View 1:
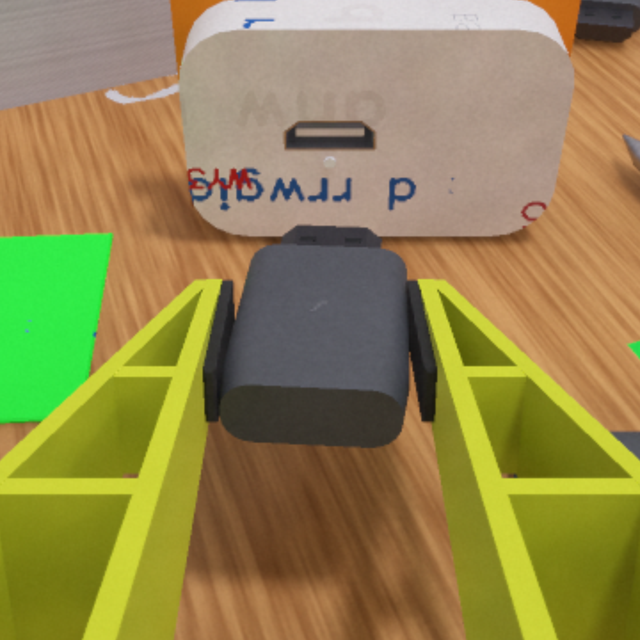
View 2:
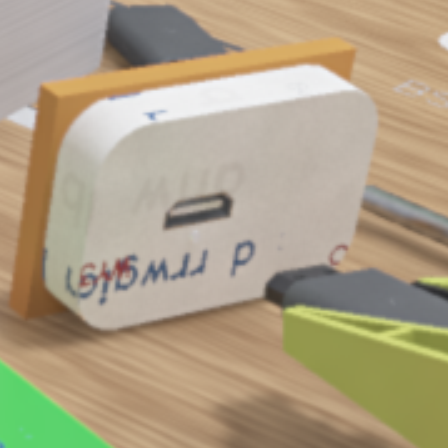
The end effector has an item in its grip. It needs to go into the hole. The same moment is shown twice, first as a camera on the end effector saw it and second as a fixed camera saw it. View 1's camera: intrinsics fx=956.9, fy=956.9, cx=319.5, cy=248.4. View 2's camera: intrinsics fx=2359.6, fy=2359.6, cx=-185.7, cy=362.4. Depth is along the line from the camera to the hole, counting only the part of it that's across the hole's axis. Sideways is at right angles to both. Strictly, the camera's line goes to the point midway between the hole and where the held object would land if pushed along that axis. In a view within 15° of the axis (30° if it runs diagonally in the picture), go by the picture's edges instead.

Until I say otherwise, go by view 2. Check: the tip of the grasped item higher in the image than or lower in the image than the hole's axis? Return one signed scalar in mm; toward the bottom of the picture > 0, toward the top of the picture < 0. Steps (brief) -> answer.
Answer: Tip at (298, 280), hole at (199, 209)
Gap along the axis ≈ 27.1 mm
Pushed straight in, it lands at (199, 210)
Its miss has a component of 0.2 px toward the bottom of the picture
Scale that way ≈ 5.79 px/mm
Offset = 0.2 / 5.79 = 0.0 mm
Answer: 0.0
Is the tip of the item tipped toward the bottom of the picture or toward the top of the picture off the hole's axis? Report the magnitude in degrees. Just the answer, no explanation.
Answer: Down, 6°
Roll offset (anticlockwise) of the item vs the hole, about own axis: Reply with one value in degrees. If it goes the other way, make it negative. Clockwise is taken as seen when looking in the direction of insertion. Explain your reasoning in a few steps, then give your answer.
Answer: Across its tip, its midline runs from (297, 293) to (299, 267)
Matched to the hole, that would run from (297, 293) to (299, 267)
So it's rolled about 0°
Answer: 0
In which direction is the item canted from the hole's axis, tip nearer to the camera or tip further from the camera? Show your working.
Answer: Tip at (298, 280)
10 mm back along its center line: (335, 298)
If it were straight, that would be at (337, 307)
The difference has a component of 6.1 px nearer to the camera
At about 3.87 px/mm, that's 6.1 / 3.87 = 1.6 mm
Its rear end leans asin(1.6 / 10) = 9° that way, so its tip points further from the camera
Answer: Further
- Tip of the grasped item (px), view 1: (332, 239)
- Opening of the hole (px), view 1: (329, 135)
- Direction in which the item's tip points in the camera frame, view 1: [0.07, -0.48, 0.87]
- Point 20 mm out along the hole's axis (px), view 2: (271, 260)
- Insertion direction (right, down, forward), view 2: [-0.49, -0.48, 0.73]
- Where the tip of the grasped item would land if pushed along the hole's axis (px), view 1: (330, 135)
